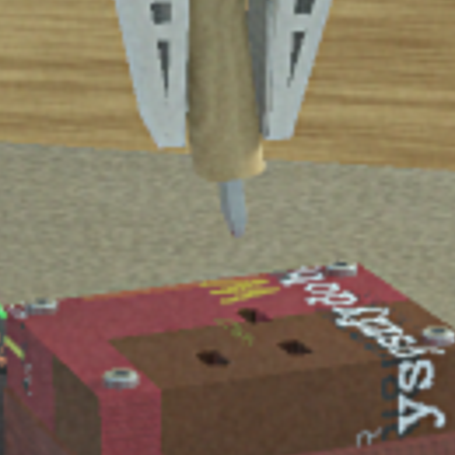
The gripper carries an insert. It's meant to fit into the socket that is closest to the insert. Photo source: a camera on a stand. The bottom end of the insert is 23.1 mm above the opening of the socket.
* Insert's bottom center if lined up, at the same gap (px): (210, 230)
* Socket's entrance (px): (212, 357)
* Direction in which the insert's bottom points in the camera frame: [0.11, 0.94, 0.31]
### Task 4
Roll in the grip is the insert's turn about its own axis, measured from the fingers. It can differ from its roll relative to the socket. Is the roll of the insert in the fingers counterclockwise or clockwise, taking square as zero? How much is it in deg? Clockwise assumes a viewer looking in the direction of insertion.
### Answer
Can't tell exactly from this view: probably between 23° clockwise and 16° counterclockwise. I'd look again from closer, or from another side.
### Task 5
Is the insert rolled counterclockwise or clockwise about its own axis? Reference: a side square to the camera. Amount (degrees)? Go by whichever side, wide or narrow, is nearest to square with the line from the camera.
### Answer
Hard to tell from this view: probably between 14° clockwise and 24° counterclockwise. I'd look again from closer, or from another side.
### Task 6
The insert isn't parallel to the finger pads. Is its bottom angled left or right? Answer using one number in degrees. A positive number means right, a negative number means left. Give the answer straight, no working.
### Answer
7
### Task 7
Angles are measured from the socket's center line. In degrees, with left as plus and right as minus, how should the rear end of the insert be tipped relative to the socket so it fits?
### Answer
-6°
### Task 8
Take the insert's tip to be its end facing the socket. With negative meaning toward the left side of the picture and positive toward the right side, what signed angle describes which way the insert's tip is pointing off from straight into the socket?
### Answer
+6°
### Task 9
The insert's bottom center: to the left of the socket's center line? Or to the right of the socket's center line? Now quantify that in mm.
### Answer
4 mm right
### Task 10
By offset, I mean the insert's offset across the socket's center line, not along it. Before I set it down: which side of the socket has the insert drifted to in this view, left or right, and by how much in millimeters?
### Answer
Right, 4 millimeters
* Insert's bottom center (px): (236, 233)
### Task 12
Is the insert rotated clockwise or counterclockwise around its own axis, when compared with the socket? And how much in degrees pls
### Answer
Can't tell exactly from this view: somewhere between 22° clockwise and 17° counterclockwise. A closer look or another angle would help.
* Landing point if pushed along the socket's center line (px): (237, 361)
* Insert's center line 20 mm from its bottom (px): (223, 123)
